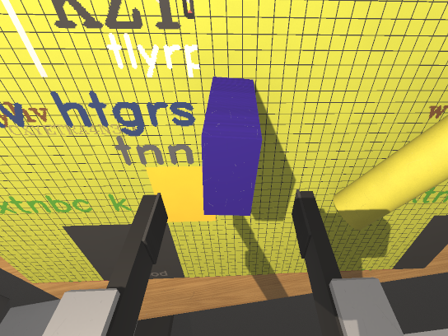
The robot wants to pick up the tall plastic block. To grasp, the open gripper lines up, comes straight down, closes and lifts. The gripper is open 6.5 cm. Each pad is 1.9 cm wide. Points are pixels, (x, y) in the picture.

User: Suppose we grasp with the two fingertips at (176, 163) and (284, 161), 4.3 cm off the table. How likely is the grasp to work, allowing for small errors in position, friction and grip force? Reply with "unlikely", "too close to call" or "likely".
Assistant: likely
